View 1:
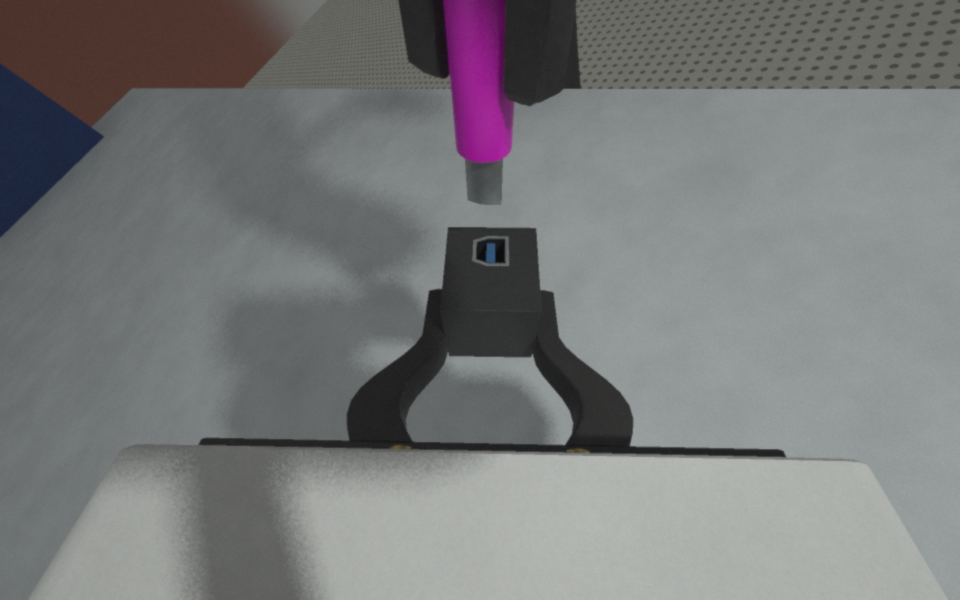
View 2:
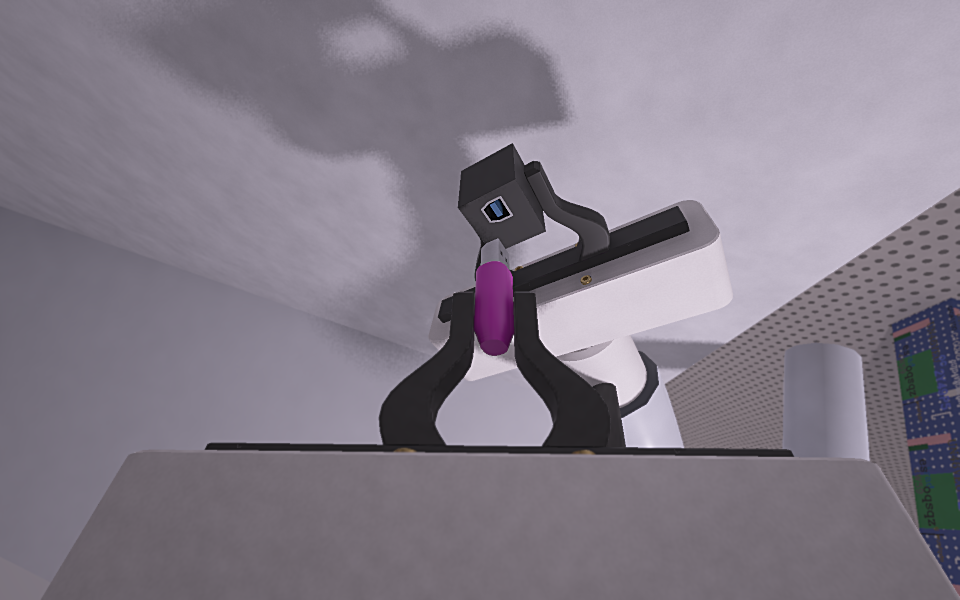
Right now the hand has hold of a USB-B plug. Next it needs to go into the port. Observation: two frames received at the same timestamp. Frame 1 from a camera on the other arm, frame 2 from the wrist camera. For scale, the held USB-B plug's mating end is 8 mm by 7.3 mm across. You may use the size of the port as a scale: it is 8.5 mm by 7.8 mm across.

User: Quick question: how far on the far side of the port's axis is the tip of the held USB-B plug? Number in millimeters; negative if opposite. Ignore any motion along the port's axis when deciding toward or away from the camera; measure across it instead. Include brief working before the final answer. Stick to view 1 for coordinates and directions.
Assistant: View 1: tip at (485,192), port at (490,250)
View 2: tip at (494,249), port at (496,211)
Let g be the gap along the axis, d the offset away from view 1's camera, and s the offset to the right in view 1
s ≈ -1.4 mm
In view 1 it looks 12.5 mm out along the axis: 0.64 g + 0.76 d + 0.01 s = 12.5
In view 2 it looks 13.0 mm out along the axis: 0.58 g - 0.71 d - 0.4 s = 13.0
Solving: g = 20.5 mm, d = -0.8 mm
Answer: -0.8
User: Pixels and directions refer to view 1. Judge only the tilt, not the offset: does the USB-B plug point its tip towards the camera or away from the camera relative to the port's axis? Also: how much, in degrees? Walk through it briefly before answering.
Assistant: If it were straight, the USB-B plug would be seen about 48° from end-on
It's seen about 48° from end-on
Its tail end leans 48 - 48 = 0°
Answer: 0°
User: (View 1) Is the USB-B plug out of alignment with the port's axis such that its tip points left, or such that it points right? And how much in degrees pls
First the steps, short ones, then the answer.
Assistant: Tip at (485,192)
30 mm back along its center line: (482,39)
If it were straight, that would be at (484,39)
The difference has a component of 1.5 px left
At about 6.54 px/mm, that's 1.5 / 6.54 = 0.2 mm
Its tail end leans asin(0.2 / 30) = 0° that way
Answer: 0°
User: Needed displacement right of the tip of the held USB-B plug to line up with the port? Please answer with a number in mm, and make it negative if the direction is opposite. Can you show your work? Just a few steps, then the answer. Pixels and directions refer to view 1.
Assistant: Tip at (485,192), port at (490,250)
Gap along the axis ≈ 20.4 mm
Pushed straight in, it lands at (485,253)
Its miss has a component of 5.4 px left
Scale that way ≈ 3.8 px/mm
Offset = 5.4 / 3.8 = 1.4 mm
Answer: 1.4
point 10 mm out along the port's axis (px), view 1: (491,223)
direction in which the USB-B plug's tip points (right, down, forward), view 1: [0.01, 0.53, 0.85]
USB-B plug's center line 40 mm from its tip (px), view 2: (494,343)
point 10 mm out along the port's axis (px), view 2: (496,227)
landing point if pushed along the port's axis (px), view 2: (494,214)
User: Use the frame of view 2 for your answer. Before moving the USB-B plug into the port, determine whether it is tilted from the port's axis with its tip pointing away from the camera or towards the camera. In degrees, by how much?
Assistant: 0°
